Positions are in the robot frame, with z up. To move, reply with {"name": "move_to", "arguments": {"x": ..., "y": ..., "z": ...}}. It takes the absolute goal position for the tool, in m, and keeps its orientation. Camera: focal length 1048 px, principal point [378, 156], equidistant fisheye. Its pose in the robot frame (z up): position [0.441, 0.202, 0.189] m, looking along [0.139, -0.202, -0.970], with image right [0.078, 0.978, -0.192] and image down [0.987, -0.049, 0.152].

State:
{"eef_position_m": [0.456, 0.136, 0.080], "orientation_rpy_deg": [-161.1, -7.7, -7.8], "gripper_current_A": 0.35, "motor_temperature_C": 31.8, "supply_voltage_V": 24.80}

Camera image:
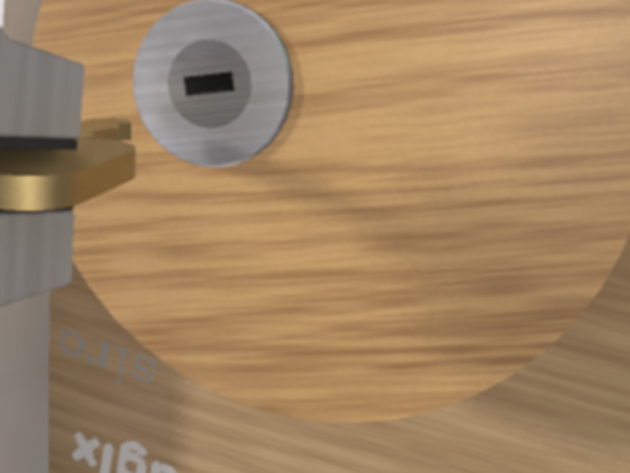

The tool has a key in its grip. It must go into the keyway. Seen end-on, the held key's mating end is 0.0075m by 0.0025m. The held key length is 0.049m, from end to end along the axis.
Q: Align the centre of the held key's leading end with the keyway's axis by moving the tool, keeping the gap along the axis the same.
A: {"name": "move_to", "arguments": {"x": 0.451, "y": 0.147, "z": 0.080}}

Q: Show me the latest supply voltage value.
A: 24.80 V

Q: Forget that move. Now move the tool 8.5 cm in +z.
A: {"name": "move_to", "arguments": {"x": 0.456, "y": 0.136, "z": 0.165}}
